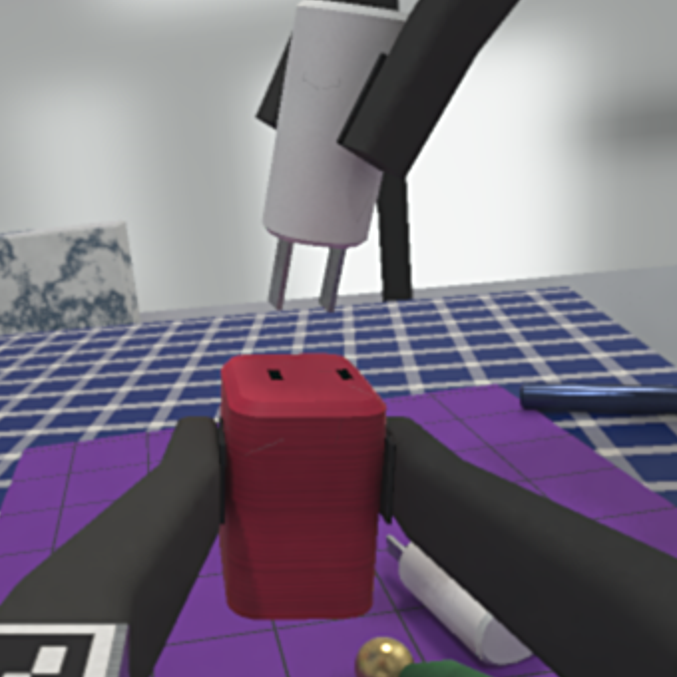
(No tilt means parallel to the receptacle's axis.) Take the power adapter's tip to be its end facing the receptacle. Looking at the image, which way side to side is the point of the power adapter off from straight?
Left

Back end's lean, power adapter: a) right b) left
a

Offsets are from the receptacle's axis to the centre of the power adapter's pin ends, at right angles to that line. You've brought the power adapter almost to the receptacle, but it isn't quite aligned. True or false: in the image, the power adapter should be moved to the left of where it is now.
False

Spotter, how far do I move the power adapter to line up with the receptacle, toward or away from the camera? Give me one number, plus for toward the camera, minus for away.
+43.3 mm

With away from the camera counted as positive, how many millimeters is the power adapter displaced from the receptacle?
43.3 mm

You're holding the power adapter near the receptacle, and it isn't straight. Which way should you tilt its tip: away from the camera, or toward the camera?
toward
